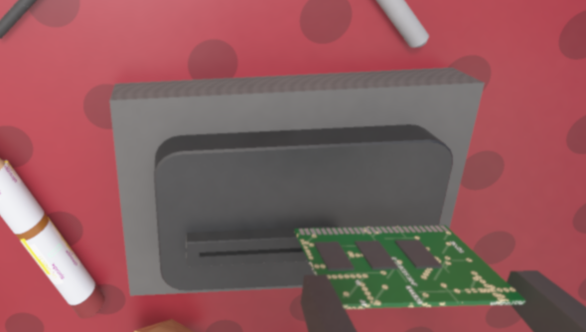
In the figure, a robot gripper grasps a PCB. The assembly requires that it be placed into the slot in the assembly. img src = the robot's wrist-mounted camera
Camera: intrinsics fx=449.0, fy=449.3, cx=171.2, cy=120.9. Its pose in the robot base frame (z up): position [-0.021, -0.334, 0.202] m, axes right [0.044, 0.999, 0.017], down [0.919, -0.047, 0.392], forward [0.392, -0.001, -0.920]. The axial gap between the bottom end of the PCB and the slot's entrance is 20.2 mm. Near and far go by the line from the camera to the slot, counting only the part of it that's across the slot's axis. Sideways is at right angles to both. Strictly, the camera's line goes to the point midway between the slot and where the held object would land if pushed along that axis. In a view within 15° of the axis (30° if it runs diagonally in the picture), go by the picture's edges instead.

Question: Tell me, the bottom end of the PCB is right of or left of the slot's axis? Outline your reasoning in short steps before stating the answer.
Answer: Leading end at (370, 228), slot at (264, 251)
Gap along the axis ≈ 20.2 mm
Pushed straight in, it lands at (349, 198)
Its miss has a component of 99.2 px right
Scale that way ≈ 2.43 px/mm
Offset = 99.2 / 2.43 = 40.8 mm
Final answer: Right
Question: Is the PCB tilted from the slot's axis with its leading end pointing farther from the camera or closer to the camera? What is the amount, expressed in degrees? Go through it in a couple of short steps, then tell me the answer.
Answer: If it were straight, the PCB would be seen about 43° from end-on
It's seen about 41° from end-on
Its tail end leans 43 - 41 = 2° closer to the camera, so its leading end points farther from the camera
Final answer: 2° farther
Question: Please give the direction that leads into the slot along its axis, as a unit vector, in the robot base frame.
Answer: [0.00, 0.00, -1.00]
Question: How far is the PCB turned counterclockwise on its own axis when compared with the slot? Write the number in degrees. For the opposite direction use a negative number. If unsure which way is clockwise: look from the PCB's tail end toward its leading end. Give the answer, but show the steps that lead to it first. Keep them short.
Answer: Across its leading end, its midline runs from (296, 230) to (443, 226)
Matched to the slot, that would run from (296, 232) to (443, 224)
So it's rolled about 2° clockwise
Final answer: -2
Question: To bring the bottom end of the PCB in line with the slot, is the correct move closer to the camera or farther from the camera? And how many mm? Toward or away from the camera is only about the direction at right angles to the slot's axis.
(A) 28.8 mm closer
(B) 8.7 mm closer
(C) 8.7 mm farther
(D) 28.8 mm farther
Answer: C
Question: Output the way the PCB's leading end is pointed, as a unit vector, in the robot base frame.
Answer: [0.05, -0.01, -1.00]
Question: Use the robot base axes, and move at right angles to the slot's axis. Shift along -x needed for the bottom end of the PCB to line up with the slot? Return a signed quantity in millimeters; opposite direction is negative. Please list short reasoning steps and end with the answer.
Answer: Move right ≈ -40.9 mm, along [-0.42, 0.91, 0.00]
Move farther from the camera ≈ 8.7 mm, along [0.91, 0.42, 0.00]
x: -40.9 × -0.42 + 8.7 × 0.91 = 25.1 mm
Final answer: -25.1
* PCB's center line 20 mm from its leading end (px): (397, 263)
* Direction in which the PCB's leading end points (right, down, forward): [-0.02, -0.34, 0.94]
